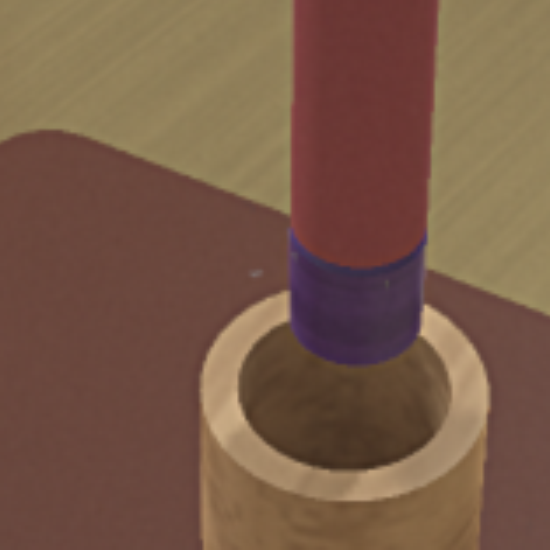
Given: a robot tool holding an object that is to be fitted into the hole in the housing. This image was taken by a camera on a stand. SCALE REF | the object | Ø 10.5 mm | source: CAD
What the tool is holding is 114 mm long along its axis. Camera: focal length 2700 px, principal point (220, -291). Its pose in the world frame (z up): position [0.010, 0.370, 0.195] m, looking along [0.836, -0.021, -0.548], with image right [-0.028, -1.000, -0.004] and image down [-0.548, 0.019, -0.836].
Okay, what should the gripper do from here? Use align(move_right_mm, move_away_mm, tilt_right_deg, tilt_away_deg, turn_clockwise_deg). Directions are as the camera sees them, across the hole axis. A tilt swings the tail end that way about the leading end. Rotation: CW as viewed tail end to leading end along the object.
align(-0.7, 1.5, 0, 0, 0)
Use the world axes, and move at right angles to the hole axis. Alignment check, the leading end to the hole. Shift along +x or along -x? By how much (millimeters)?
1.6 mm +x
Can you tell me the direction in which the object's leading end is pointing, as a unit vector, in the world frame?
[0.00, 0.00, -1.00]
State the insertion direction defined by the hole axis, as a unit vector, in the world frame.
[0.00, 0.00, -1.00]
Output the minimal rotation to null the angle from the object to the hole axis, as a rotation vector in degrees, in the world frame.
[0, 0, 0]
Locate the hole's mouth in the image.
(344, 387)
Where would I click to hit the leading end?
(355, 324)
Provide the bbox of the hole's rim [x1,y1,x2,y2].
[238, 309, 451, 470]
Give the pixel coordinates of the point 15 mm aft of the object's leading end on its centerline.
(359, 183)
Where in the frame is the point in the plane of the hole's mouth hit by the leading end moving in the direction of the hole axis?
(352, 402)
